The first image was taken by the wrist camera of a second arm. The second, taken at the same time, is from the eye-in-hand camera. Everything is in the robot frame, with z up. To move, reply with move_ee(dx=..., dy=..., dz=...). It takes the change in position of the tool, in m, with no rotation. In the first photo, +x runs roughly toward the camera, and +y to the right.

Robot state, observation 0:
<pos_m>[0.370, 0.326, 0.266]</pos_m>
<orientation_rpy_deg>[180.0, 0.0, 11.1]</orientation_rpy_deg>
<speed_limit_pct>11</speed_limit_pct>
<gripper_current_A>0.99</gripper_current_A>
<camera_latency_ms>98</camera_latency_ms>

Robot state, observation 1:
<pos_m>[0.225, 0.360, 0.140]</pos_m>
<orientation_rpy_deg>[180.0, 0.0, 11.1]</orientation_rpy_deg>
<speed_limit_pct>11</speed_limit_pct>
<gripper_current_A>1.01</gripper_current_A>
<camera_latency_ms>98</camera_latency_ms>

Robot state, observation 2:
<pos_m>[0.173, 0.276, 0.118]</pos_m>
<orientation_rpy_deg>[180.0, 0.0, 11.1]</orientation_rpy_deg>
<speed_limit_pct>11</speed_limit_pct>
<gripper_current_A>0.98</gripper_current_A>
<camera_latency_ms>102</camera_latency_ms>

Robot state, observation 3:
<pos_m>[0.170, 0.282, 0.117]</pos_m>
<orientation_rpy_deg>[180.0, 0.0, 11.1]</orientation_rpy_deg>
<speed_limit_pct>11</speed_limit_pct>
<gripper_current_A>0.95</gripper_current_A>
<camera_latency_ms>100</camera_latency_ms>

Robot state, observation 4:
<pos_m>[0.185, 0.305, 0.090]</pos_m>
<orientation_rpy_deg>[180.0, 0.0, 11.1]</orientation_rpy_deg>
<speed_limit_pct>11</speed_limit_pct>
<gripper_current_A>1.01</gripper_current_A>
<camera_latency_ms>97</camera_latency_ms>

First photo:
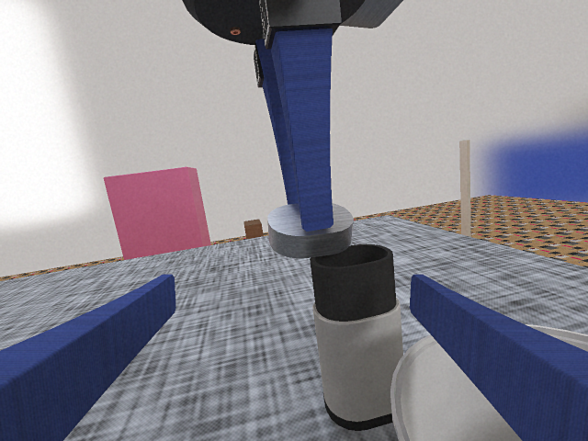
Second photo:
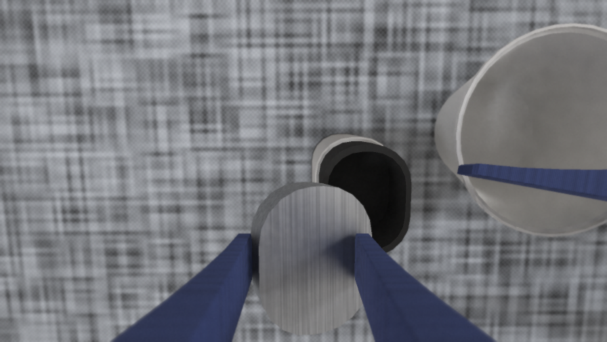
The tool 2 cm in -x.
move_ee(dx=-0.020, dy=0.000, dz=0.000)

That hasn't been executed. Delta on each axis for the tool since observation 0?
[-0.185, -0.021, -0.176]
